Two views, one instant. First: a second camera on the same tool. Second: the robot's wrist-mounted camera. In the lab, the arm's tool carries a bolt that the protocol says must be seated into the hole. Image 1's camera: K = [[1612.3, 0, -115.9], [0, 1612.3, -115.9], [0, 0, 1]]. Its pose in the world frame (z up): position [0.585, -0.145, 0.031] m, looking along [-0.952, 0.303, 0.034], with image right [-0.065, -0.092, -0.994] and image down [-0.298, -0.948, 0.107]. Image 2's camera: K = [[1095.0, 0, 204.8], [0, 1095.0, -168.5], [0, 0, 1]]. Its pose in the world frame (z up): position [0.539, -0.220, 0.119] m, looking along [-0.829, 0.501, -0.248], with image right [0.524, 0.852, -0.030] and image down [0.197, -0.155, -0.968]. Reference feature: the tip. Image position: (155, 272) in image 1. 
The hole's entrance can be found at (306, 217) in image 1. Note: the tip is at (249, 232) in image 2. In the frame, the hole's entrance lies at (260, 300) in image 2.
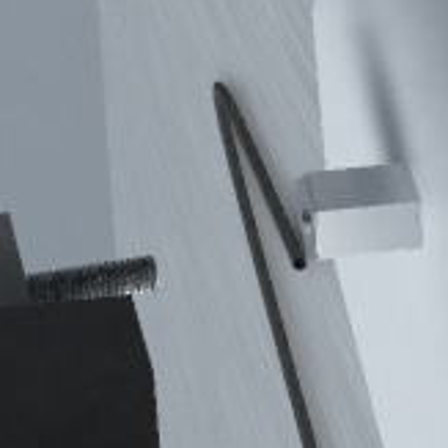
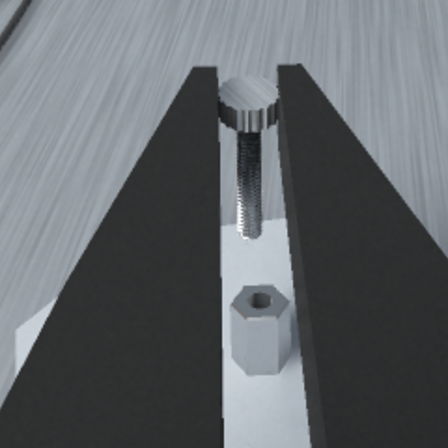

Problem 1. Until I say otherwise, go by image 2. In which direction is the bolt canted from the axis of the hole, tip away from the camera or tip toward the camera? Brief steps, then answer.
Tip at (249, 232)
20 mm back along its center line: (248, 128)
If it were straight, that would be at (247, 120)
The difference has a component of 7.5 px toward the camera
At about 3.26 px/mm, that's 7.5 / 3.26 = 2.3 mm
Its back end leans asin(2.3 / 20) = 7° that way, so its tip points away from the camera
Answer: Away
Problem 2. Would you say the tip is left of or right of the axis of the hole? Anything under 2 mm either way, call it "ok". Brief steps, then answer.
Tip at (249, 232), hole at (260, 300)
Gap along the axis ≈ 17.4 mm
Pushed straight in, it lands at (251, 324)
Its miss has a component of 8.6 px left
Scale that way ≈ 5.96 px/mm
Offset = 8.6 / 5.96 = 1.4 mm
Answer: ok
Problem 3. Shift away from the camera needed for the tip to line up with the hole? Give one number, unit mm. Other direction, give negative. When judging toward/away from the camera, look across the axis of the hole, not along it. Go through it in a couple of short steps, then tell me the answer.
Image 2: tip at (249, 232), hole at (260, 300)
Image 1: tip at (155, 272), hole at (306, 217)
Let g be the gap along the axis, d the offset away from image 2's camera, and s the offset to the right in image 2
s ≈ -1.4 mm
In image 2 it looks 10.1 mm out along the axis: 0.79 g + 0.61 d = 10.1
In image 1 it looks 16.2 mm out along the axis: 0.98 g + 0.17 d - 0.09 s = 16.2
Solving: g = 17.5 mm, d = -6.0 mm
Answer: 6.0
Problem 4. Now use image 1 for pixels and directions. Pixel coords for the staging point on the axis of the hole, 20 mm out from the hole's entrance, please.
(122, 235)
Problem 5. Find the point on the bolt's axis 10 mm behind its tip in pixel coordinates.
(62, 286)
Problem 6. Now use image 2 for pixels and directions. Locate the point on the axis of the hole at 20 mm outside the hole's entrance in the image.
(257, 196)
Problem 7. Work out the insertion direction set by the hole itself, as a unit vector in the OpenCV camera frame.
[0.03, 0.97, 0.25]
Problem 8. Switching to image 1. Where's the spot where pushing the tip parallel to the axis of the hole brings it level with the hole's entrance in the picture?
(320, 256)
